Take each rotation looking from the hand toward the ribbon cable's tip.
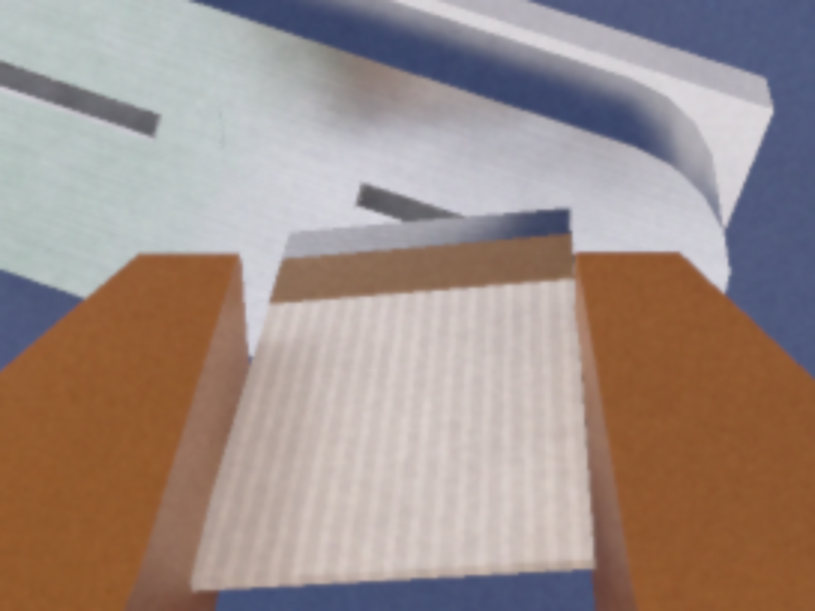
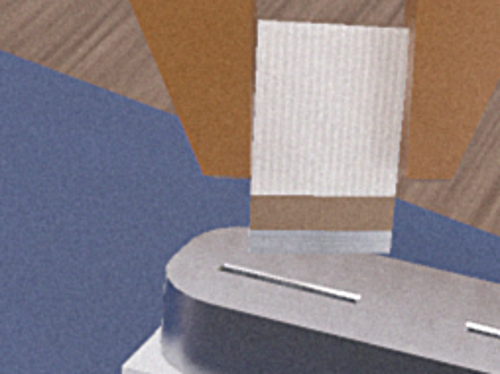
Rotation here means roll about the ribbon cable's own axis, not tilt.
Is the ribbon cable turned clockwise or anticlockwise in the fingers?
Anticlockwise
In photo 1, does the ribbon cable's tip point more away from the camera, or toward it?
Away
